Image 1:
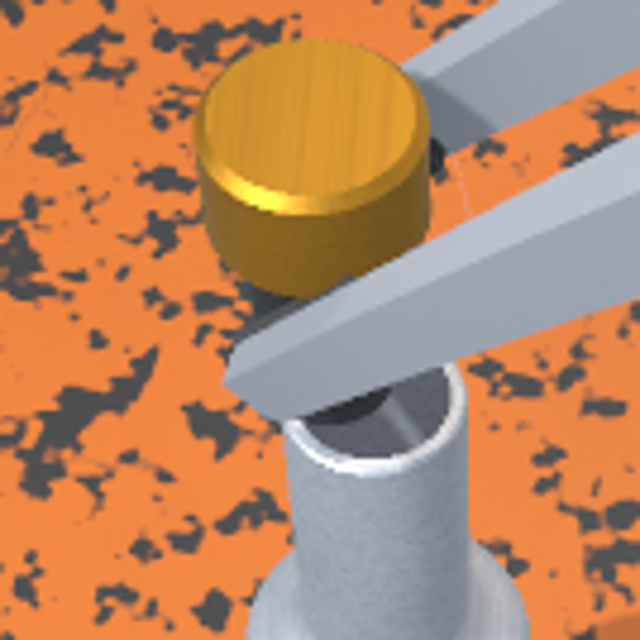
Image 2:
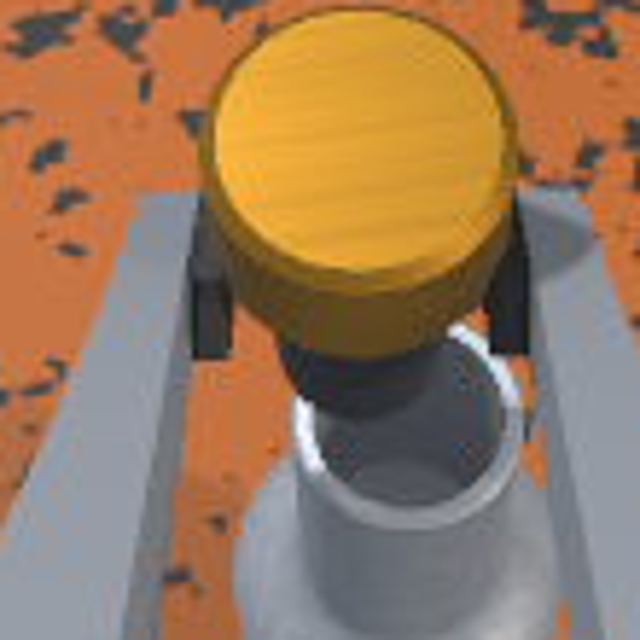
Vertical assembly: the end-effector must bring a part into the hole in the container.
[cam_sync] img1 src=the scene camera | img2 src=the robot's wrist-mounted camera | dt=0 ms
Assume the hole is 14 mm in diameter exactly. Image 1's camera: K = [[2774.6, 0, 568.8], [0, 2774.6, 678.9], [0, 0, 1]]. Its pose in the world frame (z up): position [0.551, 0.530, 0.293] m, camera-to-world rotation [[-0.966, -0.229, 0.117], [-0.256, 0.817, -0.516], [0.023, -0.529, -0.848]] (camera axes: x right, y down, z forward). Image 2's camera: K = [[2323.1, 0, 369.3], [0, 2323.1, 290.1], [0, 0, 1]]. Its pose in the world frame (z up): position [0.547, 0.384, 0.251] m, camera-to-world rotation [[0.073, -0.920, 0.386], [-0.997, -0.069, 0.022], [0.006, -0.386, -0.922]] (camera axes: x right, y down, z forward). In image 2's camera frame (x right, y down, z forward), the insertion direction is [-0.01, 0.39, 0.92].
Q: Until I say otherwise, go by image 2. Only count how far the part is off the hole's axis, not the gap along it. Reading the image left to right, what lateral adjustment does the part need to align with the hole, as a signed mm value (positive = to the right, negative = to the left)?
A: +4 mm

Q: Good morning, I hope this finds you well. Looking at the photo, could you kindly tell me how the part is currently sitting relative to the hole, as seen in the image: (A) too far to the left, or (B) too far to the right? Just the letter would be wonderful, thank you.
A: A

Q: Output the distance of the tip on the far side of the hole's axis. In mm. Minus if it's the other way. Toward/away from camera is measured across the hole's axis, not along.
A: +3

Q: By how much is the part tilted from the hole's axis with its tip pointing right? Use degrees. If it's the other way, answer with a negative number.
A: 0

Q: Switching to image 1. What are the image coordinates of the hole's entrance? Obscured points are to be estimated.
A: (373, 396)

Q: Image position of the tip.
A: (330, 373)

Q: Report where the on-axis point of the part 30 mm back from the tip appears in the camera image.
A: (311, 135)

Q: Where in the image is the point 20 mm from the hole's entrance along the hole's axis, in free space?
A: (364, 250)

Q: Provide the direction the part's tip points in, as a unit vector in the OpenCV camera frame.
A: [-0.03, 0.52, 0.85]

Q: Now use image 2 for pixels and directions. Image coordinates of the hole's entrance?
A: (408, 415)

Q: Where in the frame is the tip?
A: (360, 343)

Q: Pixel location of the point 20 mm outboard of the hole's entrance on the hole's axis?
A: (414, 310)

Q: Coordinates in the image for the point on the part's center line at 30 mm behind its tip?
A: (358, 154)

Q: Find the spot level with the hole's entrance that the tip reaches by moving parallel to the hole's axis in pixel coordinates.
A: (359, 378)

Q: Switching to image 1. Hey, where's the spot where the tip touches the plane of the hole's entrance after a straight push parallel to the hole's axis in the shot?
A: (334, 421)
